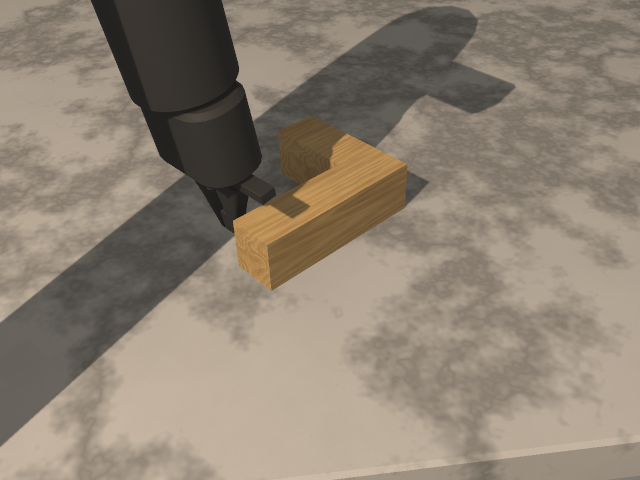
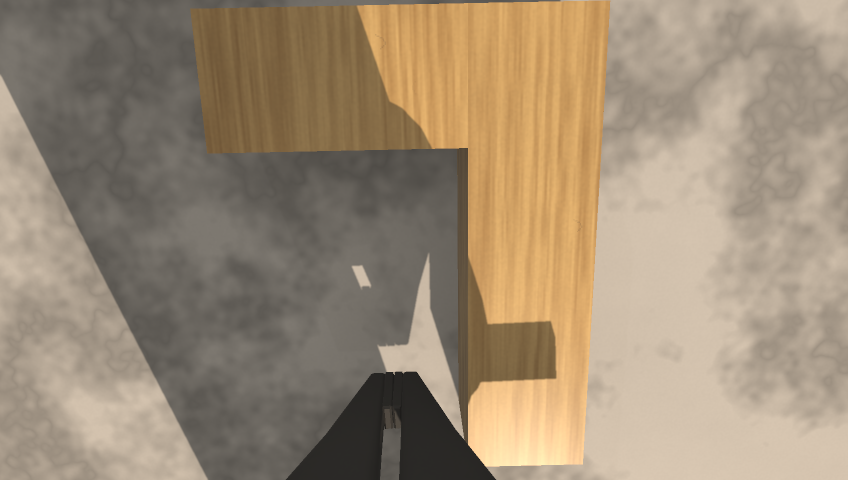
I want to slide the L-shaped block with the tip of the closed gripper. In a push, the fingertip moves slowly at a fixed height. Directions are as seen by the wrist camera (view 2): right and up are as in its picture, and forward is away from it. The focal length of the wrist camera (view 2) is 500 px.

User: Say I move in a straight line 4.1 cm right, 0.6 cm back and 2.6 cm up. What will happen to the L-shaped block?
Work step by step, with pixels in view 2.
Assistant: The push goes from [394, 381] to [552, 287].
In view 2, it goes mostly right.
The center of mass is at [461, 191].
The push's line passes below the center of mass.
Pushing right, below the center of mass, turns it counterclockwise.
Answer: It slides, and turns counterclockwise by about 35° (seen from above).

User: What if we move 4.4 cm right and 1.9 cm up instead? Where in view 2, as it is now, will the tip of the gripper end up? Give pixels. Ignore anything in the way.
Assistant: [555, 311]
